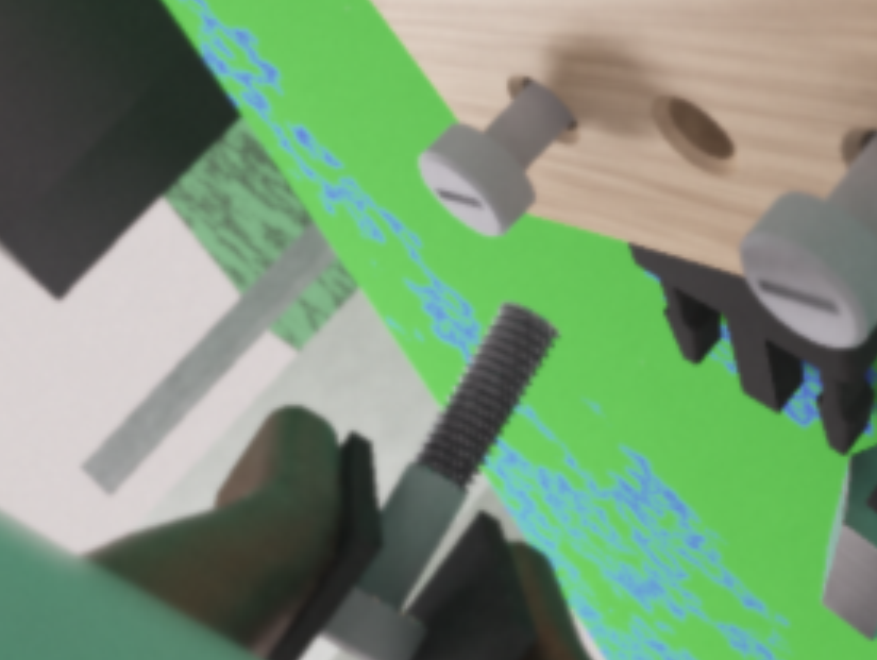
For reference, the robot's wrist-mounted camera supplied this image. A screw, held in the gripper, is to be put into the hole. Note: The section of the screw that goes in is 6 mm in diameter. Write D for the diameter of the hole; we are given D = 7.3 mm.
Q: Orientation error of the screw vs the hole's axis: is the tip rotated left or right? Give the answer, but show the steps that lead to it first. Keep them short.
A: Tip at (532, 317)
30 mm back along its center line: (353, 623)
If it were straight, that would be at (293, 579)
The difference has a component of 74.1 px right
At about 12.07 px/mm, that's 74.1 / 12.07 = 6.1 mm
Its back end leans asin(6.1 / 30) = 12° that way, so its tip points left
Answer: left
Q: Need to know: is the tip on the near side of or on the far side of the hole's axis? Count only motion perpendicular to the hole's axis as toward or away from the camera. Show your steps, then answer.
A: Tip at (532, 317), hole at (694, 136)
Gap along the axis ≈ 21.2 mm
Pushed straight in, it lands at (680, 151)
Its miss has a component of 21.0 px to the far side
Scale that way ≈ 5.03 px/mm
Offset = 21.0 / 5.03 = 4.2 mm
Answer: far side
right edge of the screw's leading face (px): (561, 335)
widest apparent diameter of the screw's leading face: 67 px
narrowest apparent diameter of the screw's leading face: 15 px
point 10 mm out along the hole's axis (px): (625, 213)
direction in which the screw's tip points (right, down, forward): [0.51, -0.86, 0.07]
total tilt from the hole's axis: 12°
